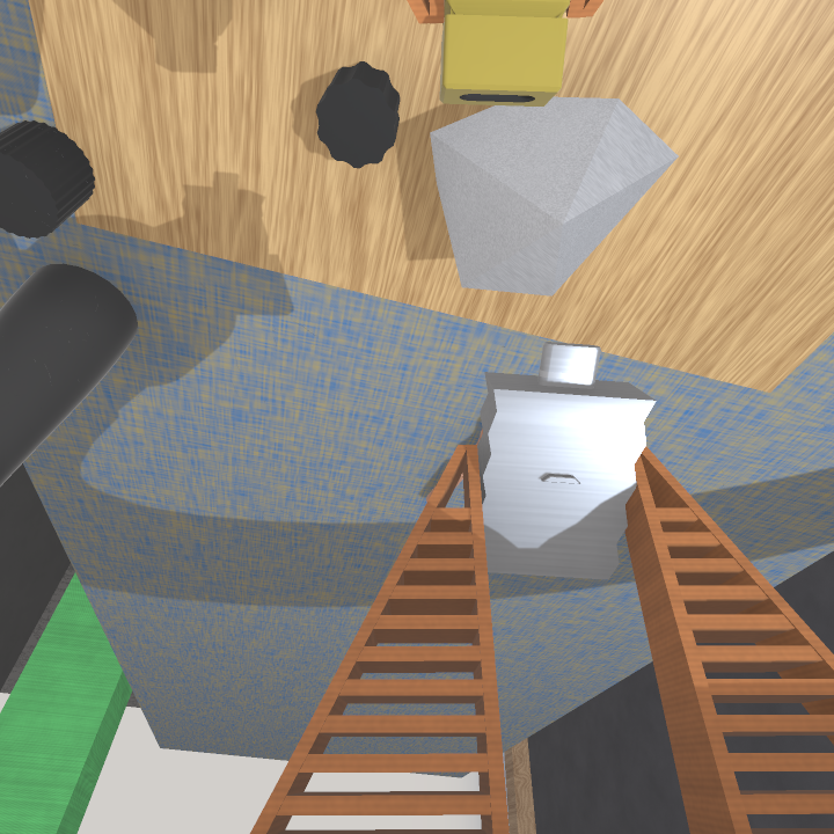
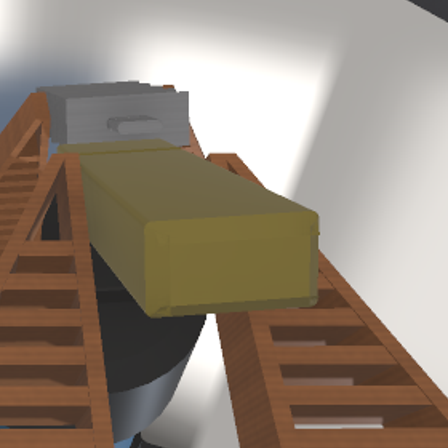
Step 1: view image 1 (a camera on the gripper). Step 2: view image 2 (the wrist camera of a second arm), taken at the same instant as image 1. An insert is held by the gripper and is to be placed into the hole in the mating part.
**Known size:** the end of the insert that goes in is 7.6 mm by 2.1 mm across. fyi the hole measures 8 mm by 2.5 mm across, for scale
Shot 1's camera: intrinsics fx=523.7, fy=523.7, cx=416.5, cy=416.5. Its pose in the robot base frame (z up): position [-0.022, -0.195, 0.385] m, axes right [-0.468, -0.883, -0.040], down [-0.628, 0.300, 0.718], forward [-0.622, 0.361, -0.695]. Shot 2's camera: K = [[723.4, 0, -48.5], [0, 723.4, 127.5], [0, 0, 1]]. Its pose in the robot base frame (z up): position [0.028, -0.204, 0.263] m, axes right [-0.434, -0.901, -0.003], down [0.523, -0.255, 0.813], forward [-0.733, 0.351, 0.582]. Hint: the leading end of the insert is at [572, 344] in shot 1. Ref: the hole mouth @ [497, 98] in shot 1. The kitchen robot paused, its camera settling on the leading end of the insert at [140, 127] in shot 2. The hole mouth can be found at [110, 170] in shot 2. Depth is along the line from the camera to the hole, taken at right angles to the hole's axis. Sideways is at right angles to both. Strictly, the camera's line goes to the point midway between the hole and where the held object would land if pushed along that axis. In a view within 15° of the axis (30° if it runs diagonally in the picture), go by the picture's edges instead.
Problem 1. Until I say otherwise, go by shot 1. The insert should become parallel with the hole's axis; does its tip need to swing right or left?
Left
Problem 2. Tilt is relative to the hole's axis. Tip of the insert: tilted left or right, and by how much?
Right by 3°
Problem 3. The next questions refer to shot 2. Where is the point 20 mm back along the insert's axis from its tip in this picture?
[102, 112]
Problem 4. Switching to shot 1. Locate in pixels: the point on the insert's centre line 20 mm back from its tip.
[548, 483]
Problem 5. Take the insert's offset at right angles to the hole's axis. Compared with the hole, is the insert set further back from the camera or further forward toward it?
Further back
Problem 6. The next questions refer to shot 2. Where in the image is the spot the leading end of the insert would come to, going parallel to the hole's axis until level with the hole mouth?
[209, 159]
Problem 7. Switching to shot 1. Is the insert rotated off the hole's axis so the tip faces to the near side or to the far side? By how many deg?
1° to the far side
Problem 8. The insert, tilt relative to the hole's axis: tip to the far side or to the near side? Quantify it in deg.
1° to the far side
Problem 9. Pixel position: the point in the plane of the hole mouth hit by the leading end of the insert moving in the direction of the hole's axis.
[601, 103]
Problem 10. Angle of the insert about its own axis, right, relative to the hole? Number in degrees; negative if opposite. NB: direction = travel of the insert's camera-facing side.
0
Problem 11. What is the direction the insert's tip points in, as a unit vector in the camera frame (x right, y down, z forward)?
[0.08, -0.95, -0.32]
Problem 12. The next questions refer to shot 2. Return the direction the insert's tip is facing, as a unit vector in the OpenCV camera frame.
[0.09, 0.14, -0.99]
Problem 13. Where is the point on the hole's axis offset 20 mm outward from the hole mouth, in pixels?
[74, 143]
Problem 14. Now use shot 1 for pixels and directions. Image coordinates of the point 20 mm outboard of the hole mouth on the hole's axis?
[485, 281]
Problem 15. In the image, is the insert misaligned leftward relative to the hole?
No
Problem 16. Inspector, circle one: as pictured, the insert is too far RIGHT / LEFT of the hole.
Right
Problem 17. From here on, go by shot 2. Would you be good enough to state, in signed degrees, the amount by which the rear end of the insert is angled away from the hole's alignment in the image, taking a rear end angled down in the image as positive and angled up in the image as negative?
+2°
